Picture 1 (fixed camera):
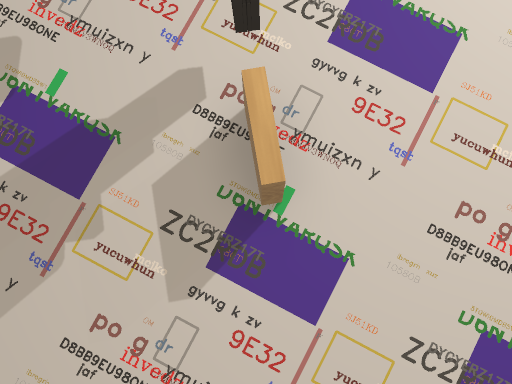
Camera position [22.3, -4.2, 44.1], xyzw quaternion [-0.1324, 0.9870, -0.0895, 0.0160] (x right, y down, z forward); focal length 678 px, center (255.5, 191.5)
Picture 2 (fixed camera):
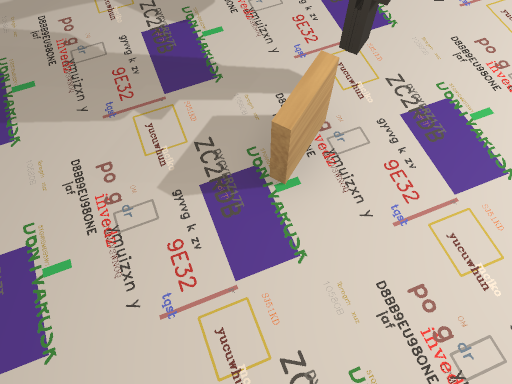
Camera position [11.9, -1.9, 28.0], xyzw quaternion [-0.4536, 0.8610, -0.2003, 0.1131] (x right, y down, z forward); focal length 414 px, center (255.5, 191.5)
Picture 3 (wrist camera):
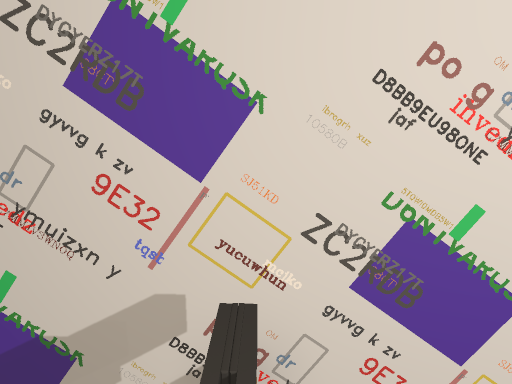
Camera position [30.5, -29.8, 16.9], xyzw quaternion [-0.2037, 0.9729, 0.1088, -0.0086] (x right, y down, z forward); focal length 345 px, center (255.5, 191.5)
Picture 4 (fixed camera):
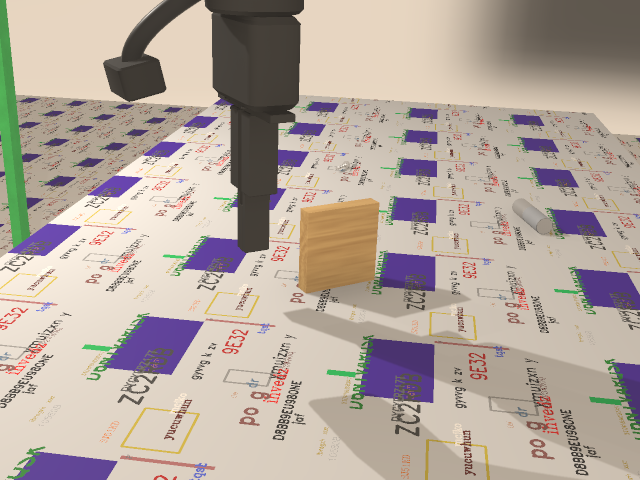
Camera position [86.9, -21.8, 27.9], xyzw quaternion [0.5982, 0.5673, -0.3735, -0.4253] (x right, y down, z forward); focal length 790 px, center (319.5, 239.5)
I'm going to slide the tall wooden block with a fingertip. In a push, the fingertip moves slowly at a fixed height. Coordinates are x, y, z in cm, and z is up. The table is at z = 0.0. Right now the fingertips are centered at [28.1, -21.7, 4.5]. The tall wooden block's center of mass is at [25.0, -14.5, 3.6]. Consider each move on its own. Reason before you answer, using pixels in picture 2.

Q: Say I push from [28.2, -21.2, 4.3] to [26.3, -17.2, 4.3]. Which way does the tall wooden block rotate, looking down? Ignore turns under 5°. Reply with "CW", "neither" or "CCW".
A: Center of mass: [302, 121]
Path: [347, 47] to [321, 86]
The line of the push goes through the center of mass.
That leaves almost no lever to turn it.
Answer: neither

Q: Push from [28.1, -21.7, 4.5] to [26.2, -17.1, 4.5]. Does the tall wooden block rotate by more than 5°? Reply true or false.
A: Center of mass: [302, 121]
Path: [353, 43] to [322, 86]
The line of the push goes through the center of mass.
That leaves almost no lever to turn it.
Answer: false

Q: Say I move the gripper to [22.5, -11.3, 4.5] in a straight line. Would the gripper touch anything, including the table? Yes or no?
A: Path of the gripper's tip: [353, 43] to [287, 161]
Height above the table: 4.5 cm to 4.5 cm
After 3.4 cm, a finger hits the tall wooden block at [339, 57].
Answer: Yes
